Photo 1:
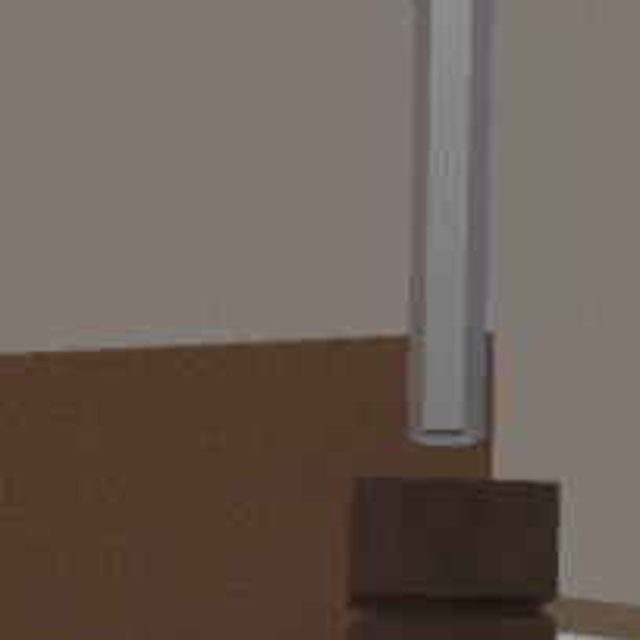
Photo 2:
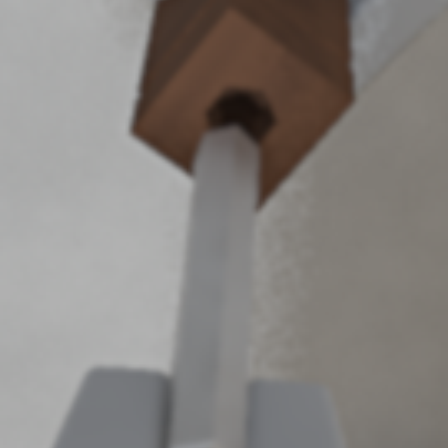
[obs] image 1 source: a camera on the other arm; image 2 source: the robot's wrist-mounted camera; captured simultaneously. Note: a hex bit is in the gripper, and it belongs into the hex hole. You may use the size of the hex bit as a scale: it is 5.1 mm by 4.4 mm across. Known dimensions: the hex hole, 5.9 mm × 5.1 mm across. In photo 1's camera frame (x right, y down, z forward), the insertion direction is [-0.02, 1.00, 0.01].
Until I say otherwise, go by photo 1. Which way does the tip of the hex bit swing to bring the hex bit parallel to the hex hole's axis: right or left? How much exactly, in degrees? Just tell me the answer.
0 degrees
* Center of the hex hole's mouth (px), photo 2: x=240, y=117
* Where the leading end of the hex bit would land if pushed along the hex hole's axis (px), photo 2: x=228, y=133
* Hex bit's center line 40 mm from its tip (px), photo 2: x=203, y=436
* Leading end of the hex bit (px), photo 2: x=227, y=153
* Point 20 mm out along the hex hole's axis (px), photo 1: x=453, y=187
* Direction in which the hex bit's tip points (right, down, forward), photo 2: [0.09, -0.53, 0.84]
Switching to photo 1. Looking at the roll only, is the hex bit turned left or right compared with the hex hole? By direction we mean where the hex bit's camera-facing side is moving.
Right
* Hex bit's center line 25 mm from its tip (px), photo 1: x=452, y=60
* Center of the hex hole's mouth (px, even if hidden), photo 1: x=448, y=494
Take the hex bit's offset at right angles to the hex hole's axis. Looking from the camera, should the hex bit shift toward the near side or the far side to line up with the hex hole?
Near side
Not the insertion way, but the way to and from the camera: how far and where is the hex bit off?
1.7 mm too far from the camera
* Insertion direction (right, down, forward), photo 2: [0.09, -0.53, 0.84]
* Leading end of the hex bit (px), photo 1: x=445, y=440
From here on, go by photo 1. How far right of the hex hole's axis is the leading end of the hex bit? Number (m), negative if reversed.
-0.0002
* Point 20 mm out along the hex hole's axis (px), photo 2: x=232, y=232
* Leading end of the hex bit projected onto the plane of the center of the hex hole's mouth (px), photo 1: x=444, y=498
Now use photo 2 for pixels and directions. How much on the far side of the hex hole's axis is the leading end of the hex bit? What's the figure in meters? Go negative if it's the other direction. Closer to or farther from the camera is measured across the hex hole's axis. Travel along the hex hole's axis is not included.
0.0014
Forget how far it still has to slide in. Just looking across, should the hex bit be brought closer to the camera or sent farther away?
closer
